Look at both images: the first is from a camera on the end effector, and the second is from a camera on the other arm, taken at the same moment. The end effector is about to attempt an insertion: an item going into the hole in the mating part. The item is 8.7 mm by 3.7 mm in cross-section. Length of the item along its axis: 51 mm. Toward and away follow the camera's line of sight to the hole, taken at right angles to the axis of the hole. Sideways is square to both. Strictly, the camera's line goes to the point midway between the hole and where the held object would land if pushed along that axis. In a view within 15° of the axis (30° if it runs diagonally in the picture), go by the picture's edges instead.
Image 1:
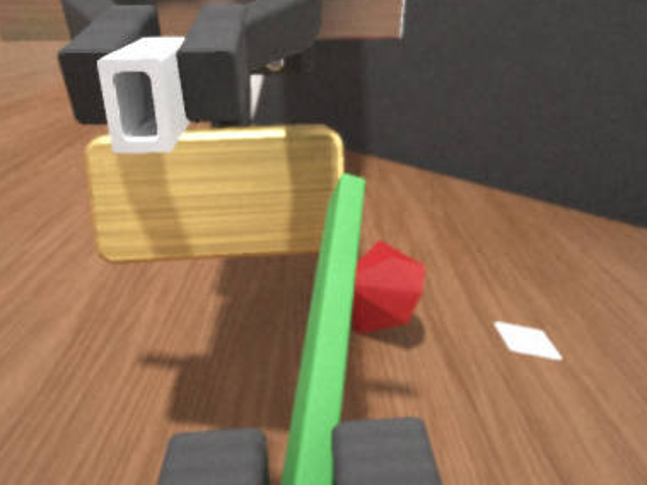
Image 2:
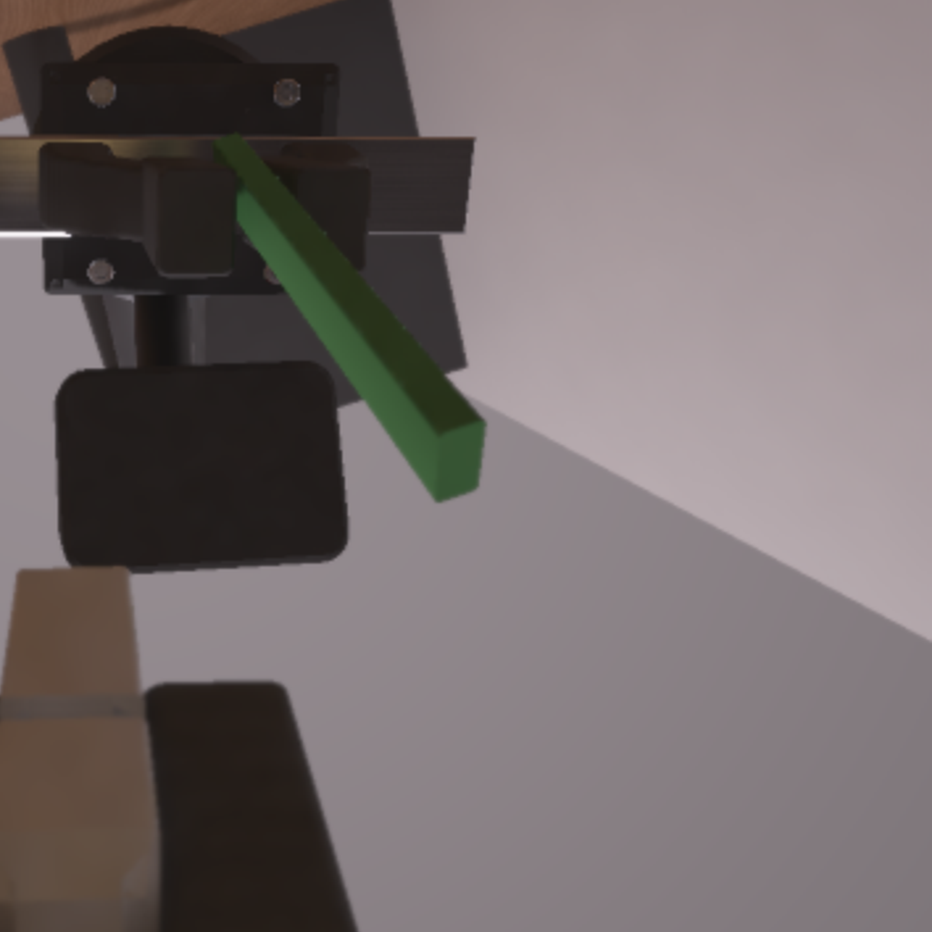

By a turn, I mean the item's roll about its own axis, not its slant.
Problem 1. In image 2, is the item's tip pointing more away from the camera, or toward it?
Toward
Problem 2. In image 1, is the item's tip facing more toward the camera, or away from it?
Away
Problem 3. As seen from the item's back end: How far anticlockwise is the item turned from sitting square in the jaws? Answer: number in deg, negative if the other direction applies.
-14
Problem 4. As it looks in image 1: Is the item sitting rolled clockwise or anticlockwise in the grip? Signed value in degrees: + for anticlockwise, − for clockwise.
-14
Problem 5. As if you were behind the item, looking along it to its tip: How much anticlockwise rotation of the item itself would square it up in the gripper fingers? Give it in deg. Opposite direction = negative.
14
